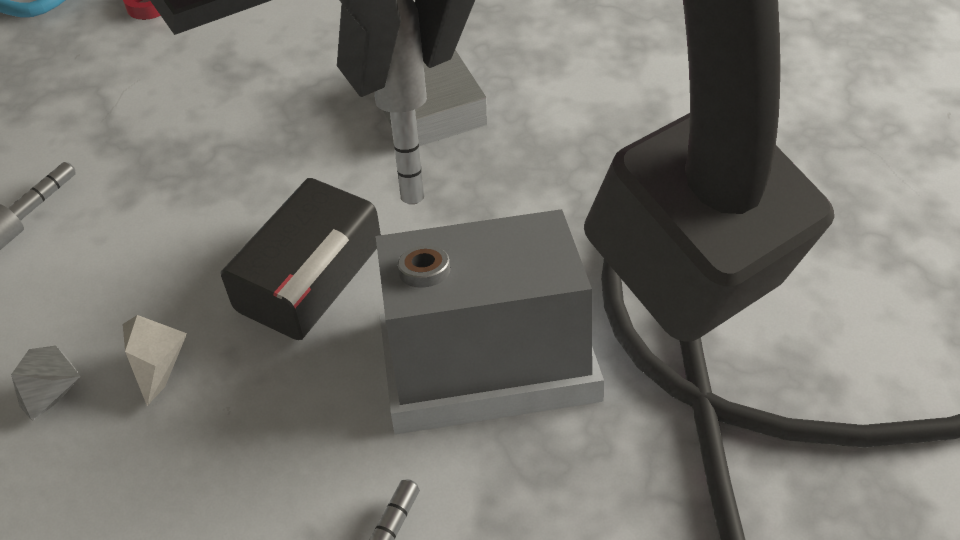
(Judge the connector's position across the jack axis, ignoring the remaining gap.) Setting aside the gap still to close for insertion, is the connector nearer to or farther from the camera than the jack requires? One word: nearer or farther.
nearer
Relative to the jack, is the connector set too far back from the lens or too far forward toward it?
Too far forward toward the lens, 16.4 mm.
